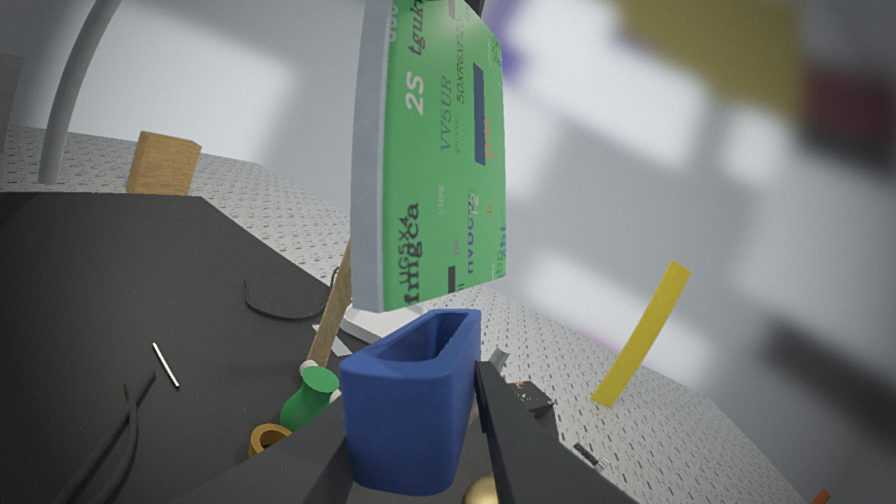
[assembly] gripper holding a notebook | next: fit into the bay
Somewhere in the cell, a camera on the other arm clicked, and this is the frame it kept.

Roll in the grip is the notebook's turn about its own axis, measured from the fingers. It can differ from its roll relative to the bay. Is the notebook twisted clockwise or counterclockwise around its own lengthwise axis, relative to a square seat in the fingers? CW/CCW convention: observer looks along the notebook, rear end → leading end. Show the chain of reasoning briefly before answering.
Across its leading end, its midline runs from (437, 286) to (465, 289)
Square in the fingers, that would run from (434, 287) to (466, 288)
So it's rolled about 22° clockwise
So: Clockwise
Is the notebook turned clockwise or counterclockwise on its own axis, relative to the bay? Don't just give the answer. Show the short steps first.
Across its leading end, its midline runs from (437, 286) to (465, 289)
Matched to the bay, that would run from (434, 287) to (466, 288)
So it's rolled about 22° clockwise
So: Clockwise
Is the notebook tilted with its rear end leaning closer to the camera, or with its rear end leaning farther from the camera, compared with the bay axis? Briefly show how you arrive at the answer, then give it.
If it were straight, the notebook would be seen about 86° from end-on
It's seen about 80° from end-on
Its rear end leans 86 - 80 = 6° closer to the camera, so its leading end points farther from the camera
So: Closer
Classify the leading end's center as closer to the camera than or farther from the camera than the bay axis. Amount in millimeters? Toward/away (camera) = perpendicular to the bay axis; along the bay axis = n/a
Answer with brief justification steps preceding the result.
Leading end at (450, 287), bay at (435, 327)
Gap along the axis ≈ 14.3 mm
Pushed straight in, it lands at (450, 326)
Its miss has a component of 0.6 px farther from the camera
Scale that way ≈ 0.48 px/mm
Offset = 0.6 / 0.48 = 1.2 mm
So: 1.2 mm farther
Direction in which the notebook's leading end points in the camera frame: [0.00, 1.00, 0.05]
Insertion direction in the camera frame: [0.00, 1.00, -0.06]
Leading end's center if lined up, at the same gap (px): (435, 288)
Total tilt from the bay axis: 6 deg
